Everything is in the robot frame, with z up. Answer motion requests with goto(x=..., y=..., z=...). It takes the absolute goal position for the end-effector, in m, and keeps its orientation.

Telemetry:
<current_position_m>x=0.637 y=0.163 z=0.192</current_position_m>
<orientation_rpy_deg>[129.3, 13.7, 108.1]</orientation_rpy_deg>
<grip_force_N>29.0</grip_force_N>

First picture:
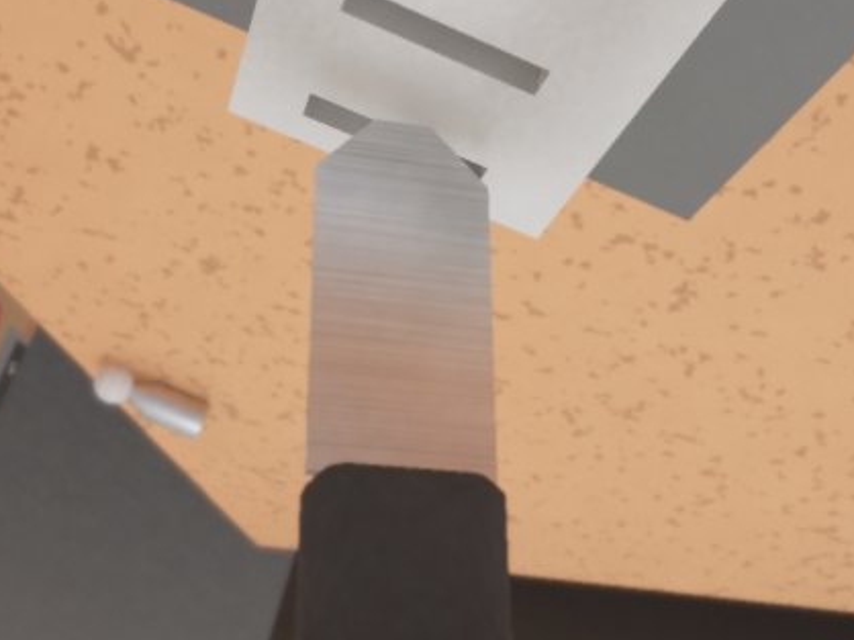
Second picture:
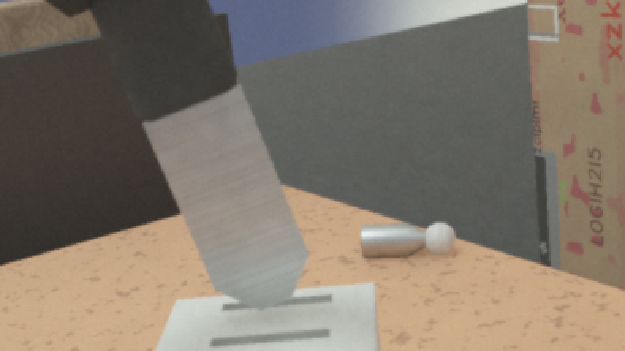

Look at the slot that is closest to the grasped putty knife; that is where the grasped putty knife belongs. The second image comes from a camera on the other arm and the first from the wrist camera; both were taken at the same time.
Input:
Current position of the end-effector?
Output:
x=0.637 y=0.163 z=0.192
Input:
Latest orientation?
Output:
[129.3, 13.7, 108.1]
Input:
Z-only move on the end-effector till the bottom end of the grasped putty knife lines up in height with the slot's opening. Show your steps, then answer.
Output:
Now at x=0.637 y=0.163 z=0.192
Move by x=0.000 y=0.000 z=-0.002
x: 0.637 + 0.000 = 0.637
y: 0.163 + 0.000 = 0.163
z: 0.192 - 0.002 = 0.190
So: goto(x=0.637, y=0.163, z=0.190)
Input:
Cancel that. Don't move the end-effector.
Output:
goto(x=0.637, y=0.163, z=0.192)
